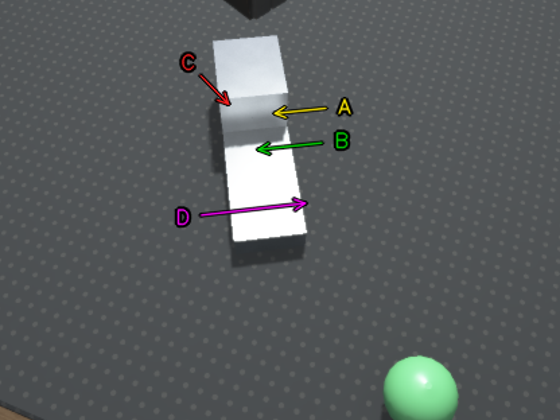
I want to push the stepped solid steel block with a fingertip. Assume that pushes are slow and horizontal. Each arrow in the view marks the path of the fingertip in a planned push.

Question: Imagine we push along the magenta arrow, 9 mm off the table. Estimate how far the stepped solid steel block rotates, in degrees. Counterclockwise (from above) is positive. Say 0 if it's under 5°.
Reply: 36
